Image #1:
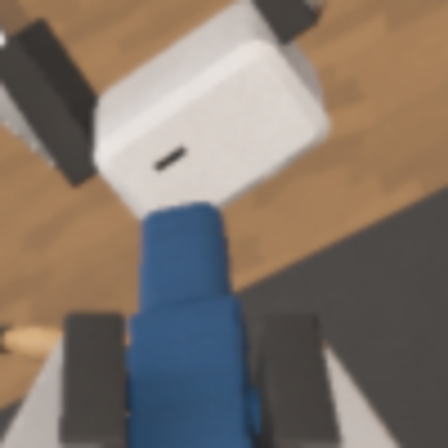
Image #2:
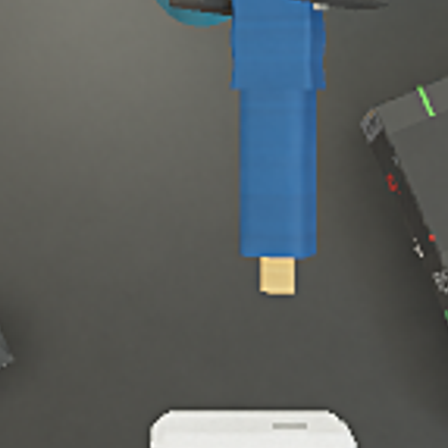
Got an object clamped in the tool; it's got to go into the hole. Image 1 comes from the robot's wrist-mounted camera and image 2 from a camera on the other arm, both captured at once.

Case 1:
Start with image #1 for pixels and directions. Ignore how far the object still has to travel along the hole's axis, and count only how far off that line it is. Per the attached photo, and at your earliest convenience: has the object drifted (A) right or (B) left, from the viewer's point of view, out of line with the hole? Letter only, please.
A
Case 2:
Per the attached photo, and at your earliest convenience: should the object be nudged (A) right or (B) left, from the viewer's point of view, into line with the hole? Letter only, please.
B
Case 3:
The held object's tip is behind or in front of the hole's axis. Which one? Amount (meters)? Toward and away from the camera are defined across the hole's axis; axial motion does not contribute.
in front, 0.0011 m
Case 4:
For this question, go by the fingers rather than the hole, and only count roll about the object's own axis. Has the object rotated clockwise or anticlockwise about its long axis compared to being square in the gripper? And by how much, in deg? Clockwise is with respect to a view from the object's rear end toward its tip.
Can't tell exactly from this view: probably between 3° anticlockwise and 36° anticlockwise. I'd look again from closer, or from another side.
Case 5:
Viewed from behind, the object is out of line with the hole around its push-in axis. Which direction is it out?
Clockwise
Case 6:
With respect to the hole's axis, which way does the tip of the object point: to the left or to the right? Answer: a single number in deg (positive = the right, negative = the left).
1
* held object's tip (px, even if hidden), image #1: [183, 217]
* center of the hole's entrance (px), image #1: [170, 159]
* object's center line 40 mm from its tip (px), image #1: [191, 414]
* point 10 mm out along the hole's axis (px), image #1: [172, 196]
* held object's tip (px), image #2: [278, 292]
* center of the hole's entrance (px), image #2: [290, 426]
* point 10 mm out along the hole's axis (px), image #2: [290, 349]
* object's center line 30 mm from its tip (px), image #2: [277, 57]
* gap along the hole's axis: 0.0174 m
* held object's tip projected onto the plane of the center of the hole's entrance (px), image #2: [277, 426]
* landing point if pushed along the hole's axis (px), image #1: [179, 150]
